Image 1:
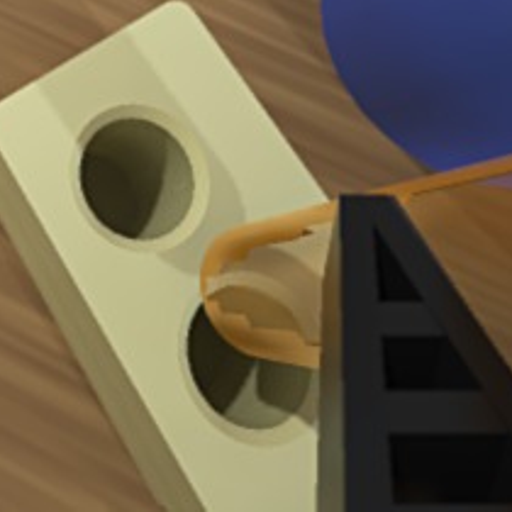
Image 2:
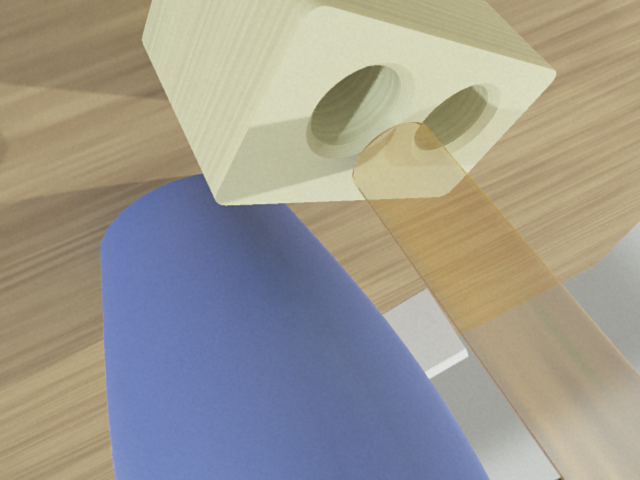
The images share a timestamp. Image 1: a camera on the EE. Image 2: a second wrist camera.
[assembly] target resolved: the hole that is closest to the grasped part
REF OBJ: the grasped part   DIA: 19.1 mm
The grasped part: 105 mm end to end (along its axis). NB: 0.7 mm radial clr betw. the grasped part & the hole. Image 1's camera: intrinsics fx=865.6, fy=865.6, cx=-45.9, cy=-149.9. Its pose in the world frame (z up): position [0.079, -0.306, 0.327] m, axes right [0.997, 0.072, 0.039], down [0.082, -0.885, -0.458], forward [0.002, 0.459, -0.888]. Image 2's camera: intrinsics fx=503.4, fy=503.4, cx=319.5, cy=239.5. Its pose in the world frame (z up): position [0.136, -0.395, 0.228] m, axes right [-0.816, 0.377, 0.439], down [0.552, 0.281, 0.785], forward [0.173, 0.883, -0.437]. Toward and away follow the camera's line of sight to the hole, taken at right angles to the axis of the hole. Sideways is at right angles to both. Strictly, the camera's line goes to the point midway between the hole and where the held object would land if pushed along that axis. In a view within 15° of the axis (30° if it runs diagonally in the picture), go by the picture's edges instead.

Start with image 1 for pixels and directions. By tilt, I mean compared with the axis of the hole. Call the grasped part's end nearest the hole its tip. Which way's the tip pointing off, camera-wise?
Away from the camera.
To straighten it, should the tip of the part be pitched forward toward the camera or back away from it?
The tip should be pitched forward toward the camera.
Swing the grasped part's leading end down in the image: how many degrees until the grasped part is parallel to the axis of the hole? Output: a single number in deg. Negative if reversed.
0
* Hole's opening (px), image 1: (253, 355)
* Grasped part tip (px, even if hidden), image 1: (258, 289)
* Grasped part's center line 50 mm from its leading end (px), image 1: (402, 284)
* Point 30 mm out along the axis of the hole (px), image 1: (333, 369)
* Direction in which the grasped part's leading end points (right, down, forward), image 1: [0.00, 0.46, 0.89]
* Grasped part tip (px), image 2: (389, 154)
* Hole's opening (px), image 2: (361, 114)
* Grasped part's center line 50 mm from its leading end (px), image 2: (548, 360)
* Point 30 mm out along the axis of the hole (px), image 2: (443, 231)
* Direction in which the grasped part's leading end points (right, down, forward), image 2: [-0.47, -0.76, 0.44]
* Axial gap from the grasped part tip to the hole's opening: 5.6 mm
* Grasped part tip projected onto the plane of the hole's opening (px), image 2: (376, 135)
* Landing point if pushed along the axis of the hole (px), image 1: (246, 289)
